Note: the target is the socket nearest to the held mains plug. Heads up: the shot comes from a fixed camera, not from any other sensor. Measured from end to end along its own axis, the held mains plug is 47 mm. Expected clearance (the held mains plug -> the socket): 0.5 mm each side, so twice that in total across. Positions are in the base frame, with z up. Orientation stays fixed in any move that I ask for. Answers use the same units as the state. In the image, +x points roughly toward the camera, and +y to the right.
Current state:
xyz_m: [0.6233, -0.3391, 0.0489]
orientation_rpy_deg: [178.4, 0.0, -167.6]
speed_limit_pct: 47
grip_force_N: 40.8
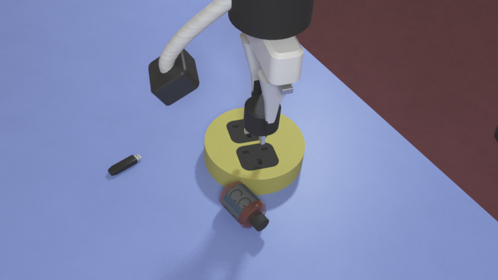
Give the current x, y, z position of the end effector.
[0.6233, -0.3391, 0.0489]
